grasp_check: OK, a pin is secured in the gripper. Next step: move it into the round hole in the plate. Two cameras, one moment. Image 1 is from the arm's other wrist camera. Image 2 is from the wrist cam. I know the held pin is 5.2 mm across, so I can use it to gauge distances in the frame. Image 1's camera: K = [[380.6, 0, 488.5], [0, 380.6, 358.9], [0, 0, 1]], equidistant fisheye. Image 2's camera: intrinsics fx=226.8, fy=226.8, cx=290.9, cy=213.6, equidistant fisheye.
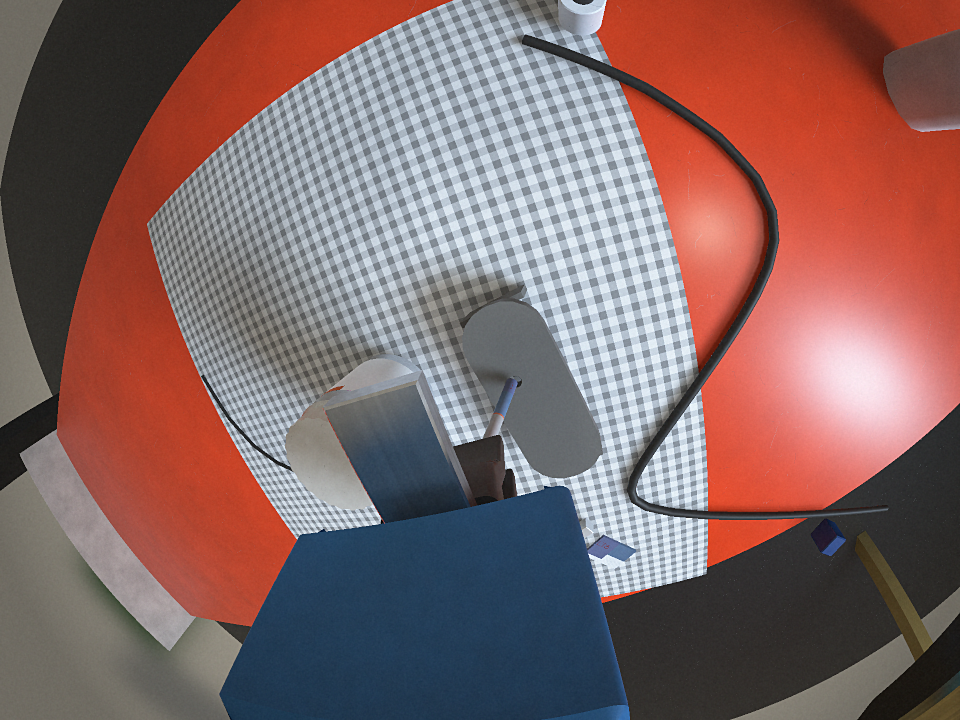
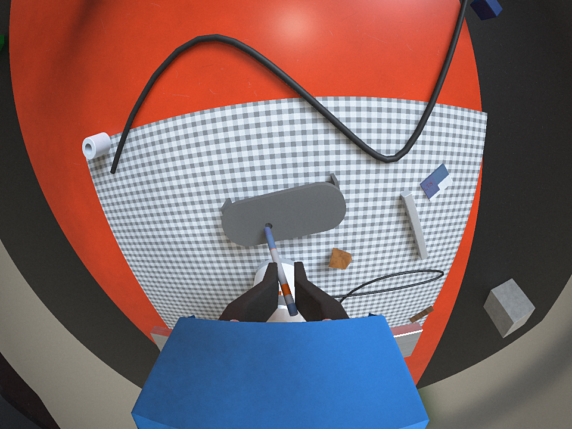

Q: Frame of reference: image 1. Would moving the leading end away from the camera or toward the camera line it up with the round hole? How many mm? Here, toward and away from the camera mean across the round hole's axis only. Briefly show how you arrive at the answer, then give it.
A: Image 1: leading end at (511, 382), round hole at (515, 381)
Image 2: leading end at (266, 229), round hole at (268, 226)
Let g be the gap along the axis, d the offset away from image 1's camera, and s the offset to the right in image 1
s ≈ -1.5 mm
In image 1 it looks 0.7 mm out along the axis: 0.42 g + 0.91 d + 0.01 s = 0.7
In image 2 it looks -0.8 mm across the axis (right is positive): 0.96 d + 0.28 s = -0.8
Solving: g = 2.6 mm, d = -0.4 mm
Answer: 0.4 mm away
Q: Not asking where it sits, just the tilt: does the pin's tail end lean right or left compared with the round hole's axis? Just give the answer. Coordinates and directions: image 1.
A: Left
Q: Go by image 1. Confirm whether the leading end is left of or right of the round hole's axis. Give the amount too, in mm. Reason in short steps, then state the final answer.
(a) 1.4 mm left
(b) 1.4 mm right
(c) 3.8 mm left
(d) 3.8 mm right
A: Leading end at (511, 382), round hole at (515, 381)
Gap along the axis ≈ 2.7 mm
Pushed straight in, it lands at (512, 380)
Its miss has a component of 3.1 px left
Scale that way ≈ 2.15 px/mm
Offset = 3.1 / 2.15 = 1.4 mm
Answer: a
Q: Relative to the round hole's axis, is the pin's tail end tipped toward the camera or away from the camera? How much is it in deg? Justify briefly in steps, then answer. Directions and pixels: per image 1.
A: Leading end at (511, 382)
20 mm back along its center line: (499, 414)
If it were straight, that would be at (506, 402)
The difference has a component of 15.3 px away from the camera
At about 2.09 px/mm, that's 15.3 / 2.09 = 7.3 mm
Its tail end leans asin(7.3 / 20) = 21° that way, so its leading end points toward the camera
Answer: 21 degrees away
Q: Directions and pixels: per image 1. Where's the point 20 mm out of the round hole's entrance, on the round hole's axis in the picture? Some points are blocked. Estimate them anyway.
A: (510, 401)
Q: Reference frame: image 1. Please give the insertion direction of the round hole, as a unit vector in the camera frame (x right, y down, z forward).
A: [0.17, -0.35, 0.92]
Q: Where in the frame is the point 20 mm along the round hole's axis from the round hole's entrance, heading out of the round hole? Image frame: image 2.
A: (266, 241)
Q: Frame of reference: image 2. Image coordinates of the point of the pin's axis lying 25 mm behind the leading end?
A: (274, 254)
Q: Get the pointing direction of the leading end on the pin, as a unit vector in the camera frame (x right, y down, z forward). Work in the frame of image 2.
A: [-0.28, -0.65, 0.70]
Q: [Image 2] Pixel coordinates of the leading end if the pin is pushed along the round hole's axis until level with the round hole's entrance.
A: (267, 227)
